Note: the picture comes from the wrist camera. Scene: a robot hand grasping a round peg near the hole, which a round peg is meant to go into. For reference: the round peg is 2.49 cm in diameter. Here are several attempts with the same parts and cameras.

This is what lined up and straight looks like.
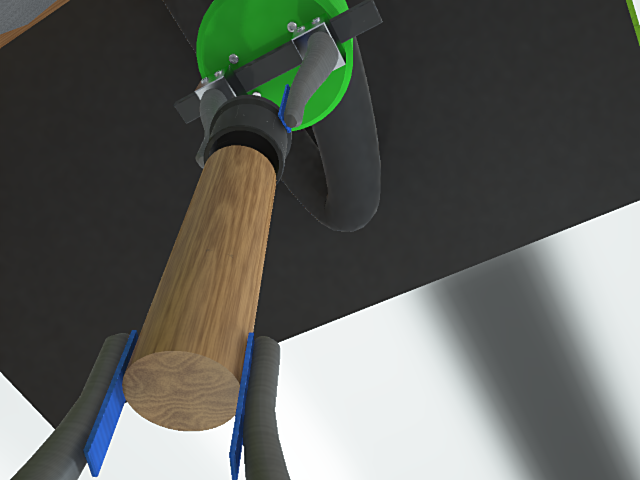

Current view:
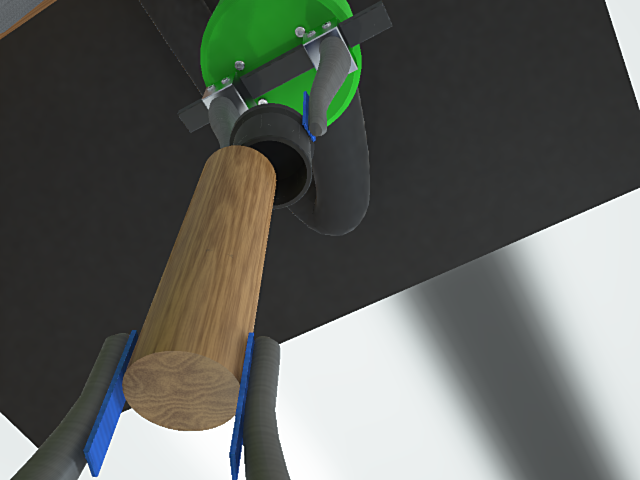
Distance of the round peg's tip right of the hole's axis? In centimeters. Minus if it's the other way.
-1.0
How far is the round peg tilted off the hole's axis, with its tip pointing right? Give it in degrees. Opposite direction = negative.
3.2
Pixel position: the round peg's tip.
(239, 178)
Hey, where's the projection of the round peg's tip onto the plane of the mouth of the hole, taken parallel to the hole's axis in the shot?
(240, 175)
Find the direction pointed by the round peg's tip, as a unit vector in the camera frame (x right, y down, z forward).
[0.01, -0.57, 0.82]

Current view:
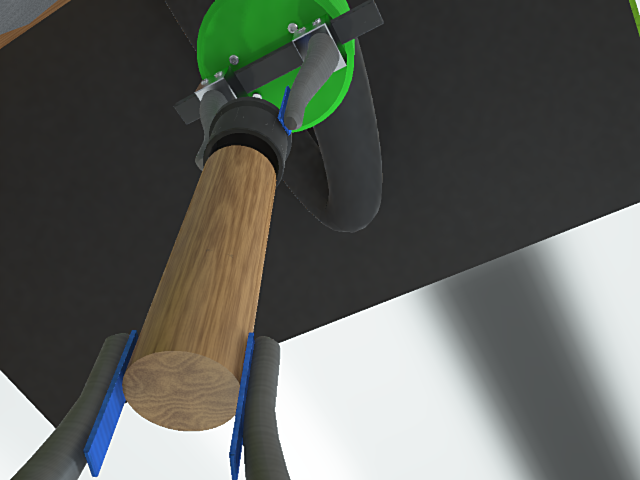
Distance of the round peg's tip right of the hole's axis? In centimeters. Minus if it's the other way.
0.0
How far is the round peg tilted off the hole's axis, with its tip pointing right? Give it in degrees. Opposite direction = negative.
-0.2
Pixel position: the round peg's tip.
(239, 178)
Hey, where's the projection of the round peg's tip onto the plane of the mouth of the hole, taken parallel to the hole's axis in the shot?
(243, 165)
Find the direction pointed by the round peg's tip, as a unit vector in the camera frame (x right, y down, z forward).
[0.01, -0.57, 0.82]
